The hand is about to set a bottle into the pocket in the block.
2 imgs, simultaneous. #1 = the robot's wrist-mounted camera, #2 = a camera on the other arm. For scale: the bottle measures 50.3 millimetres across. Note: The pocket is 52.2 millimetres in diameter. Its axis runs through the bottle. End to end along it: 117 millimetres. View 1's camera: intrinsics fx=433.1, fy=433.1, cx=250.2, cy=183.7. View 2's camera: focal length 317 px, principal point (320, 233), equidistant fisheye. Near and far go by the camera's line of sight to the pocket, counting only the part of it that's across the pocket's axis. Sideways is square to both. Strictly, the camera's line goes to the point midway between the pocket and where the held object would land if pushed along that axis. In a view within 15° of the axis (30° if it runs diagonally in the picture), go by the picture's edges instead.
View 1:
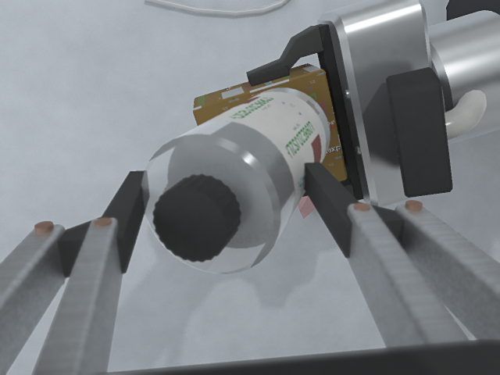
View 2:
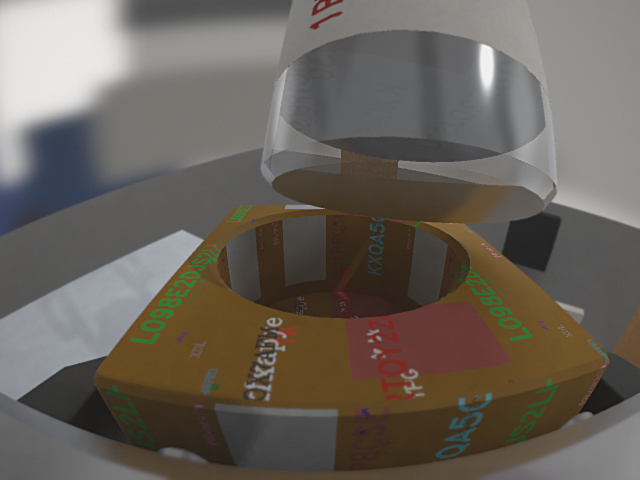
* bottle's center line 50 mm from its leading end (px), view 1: (256, 161)
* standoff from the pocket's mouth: 11.9 mm
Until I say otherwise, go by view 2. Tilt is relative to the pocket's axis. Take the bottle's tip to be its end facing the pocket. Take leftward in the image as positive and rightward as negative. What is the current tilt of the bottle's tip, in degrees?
2°
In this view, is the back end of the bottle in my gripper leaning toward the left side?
No
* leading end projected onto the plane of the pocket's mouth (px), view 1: (280, 129)
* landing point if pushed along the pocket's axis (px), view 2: (401, 265)
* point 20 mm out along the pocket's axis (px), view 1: (271, 163)
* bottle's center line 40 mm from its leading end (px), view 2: (411, 23)
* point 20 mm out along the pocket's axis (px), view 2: (341, 148)
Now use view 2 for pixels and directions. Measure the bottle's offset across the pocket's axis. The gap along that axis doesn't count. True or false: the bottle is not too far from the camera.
True
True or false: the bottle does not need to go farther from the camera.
False
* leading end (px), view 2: (407, 203)
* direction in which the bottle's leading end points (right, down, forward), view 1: [0.32, -0.34, 0.89]
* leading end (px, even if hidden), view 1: (284, 134)
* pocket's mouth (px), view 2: (339, 243)
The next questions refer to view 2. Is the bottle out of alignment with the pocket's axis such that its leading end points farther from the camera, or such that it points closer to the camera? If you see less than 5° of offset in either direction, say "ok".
closer
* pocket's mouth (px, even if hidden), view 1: (266, 152)
